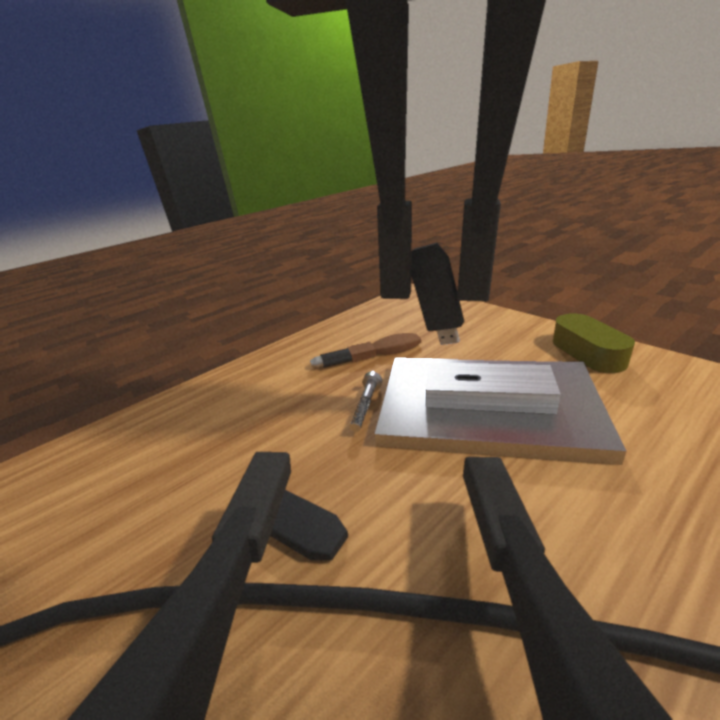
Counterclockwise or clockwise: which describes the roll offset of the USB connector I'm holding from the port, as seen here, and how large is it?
Clockwise, 13°.
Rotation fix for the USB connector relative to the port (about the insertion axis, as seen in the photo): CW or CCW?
CCW
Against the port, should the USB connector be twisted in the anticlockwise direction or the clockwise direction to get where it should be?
anticlockwise
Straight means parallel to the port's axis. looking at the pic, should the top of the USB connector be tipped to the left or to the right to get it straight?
right
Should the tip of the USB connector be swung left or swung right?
It should be swung left.
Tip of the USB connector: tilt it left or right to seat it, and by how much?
Left by 14°
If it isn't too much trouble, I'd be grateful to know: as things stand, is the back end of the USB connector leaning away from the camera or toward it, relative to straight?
Away
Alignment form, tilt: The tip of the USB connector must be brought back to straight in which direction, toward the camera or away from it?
The tip must be brought back 6° away from the camera.
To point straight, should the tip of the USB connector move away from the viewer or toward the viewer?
away
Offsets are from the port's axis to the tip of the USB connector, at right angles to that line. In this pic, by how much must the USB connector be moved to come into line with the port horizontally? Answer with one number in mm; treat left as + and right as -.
-7.3 mm
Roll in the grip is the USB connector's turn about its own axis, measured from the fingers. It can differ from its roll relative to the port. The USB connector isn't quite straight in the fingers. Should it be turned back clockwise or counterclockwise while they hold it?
It should be turned back counterclockwise, 14 degrees.
